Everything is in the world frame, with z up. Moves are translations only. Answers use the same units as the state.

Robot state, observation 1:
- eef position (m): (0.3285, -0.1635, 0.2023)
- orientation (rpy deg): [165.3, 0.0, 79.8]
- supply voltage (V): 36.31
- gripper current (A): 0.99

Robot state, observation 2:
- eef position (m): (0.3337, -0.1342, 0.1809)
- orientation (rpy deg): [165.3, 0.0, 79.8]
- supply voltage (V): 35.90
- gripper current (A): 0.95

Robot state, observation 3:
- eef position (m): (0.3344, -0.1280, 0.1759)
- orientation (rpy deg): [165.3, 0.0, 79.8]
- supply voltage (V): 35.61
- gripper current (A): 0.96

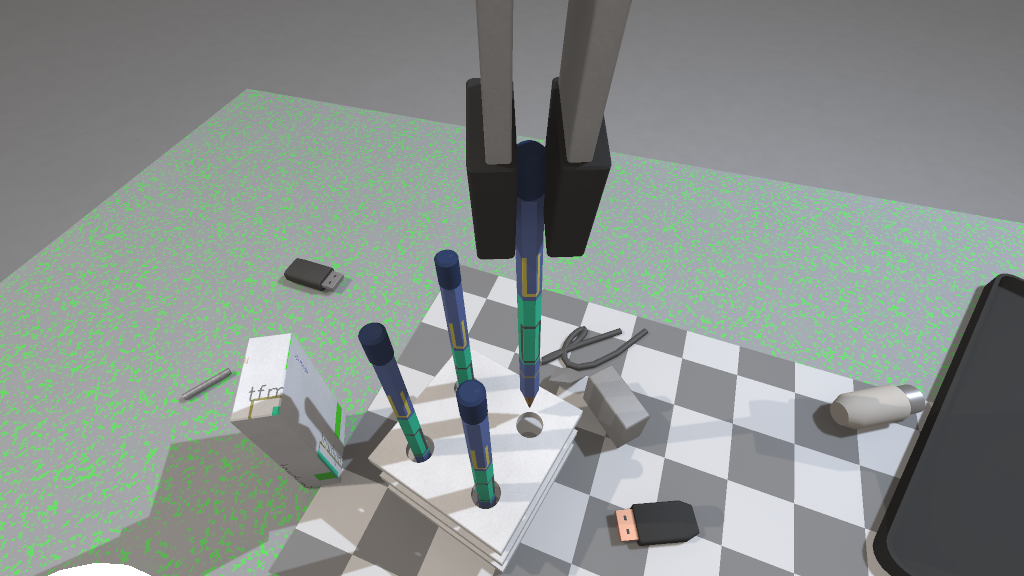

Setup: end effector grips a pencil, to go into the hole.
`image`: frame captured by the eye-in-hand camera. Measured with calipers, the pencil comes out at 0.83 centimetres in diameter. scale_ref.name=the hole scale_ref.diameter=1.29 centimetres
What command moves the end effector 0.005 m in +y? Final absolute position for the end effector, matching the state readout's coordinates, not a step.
(0.3344, -0.1230, 0.1759)
